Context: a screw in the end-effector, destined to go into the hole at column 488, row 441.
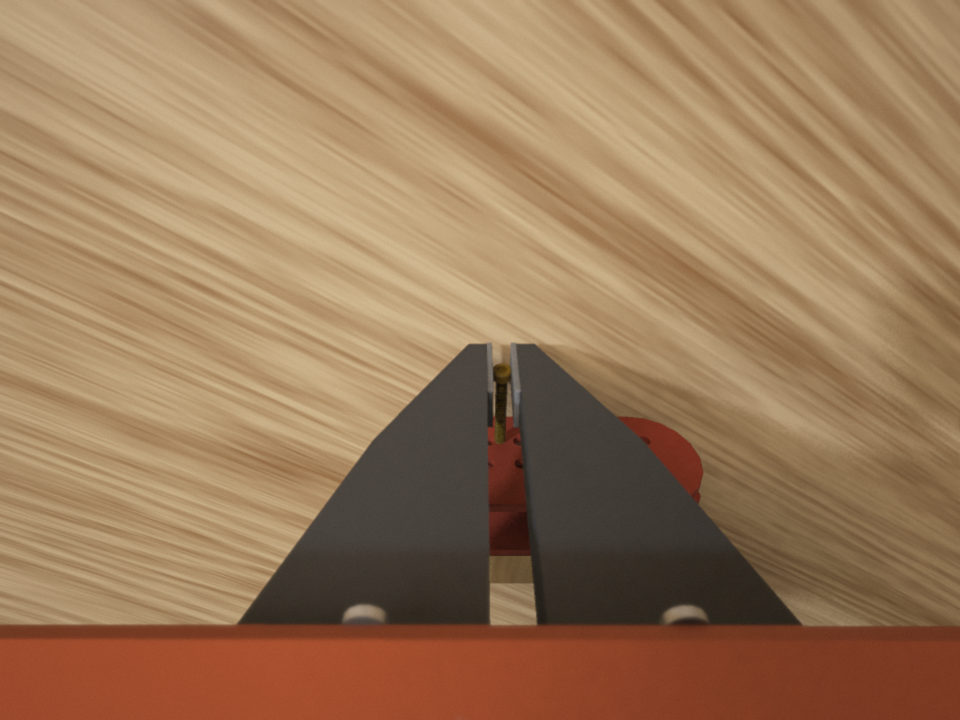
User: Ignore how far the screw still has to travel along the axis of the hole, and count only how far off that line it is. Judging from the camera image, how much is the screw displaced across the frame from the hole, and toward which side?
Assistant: 3.2 mm toward the right
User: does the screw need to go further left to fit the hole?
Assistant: yes
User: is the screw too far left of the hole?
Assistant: no
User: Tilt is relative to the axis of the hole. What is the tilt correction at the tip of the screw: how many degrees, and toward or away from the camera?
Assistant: 9° toward the camera
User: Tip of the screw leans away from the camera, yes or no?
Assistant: Yes
